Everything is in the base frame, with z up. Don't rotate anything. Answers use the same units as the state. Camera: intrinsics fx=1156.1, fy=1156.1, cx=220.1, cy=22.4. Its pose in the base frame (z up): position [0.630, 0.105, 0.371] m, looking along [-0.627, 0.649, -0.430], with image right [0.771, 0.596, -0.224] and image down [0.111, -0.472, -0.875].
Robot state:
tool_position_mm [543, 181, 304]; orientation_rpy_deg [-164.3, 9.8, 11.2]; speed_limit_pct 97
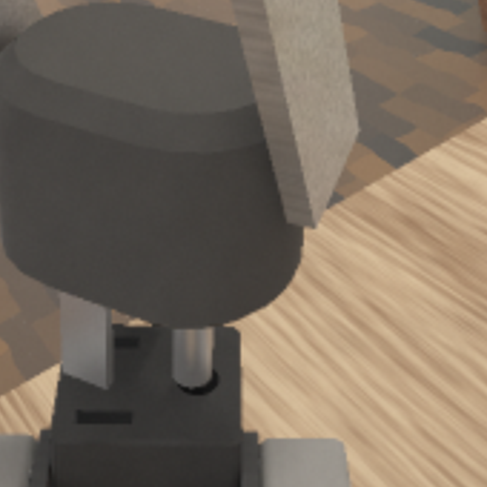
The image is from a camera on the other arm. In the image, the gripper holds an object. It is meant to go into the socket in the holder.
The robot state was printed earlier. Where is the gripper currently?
[543, 181, 304]
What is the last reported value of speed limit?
97%
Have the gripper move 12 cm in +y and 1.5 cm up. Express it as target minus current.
[0, 120, 15]
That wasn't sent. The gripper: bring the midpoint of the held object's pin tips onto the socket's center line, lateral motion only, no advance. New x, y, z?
[544, 179, 304]
